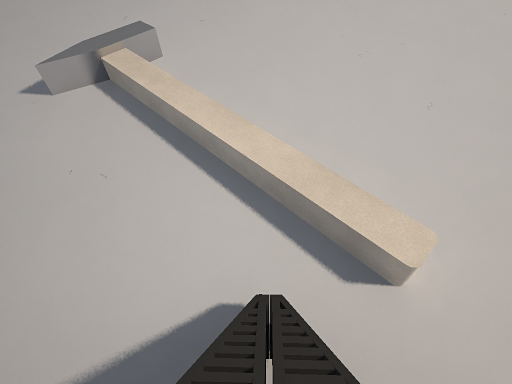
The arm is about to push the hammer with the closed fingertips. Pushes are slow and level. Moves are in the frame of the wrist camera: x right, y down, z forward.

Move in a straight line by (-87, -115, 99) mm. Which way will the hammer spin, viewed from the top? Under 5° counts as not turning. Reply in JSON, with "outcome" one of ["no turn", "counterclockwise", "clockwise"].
{"outcome": "counterclockwise"}

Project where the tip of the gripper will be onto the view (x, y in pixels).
(138, 89)

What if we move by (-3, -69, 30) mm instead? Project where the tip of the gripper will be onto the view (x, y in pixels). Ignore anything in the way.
(259, 137)

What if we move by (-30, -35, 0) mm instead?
(186, 213)
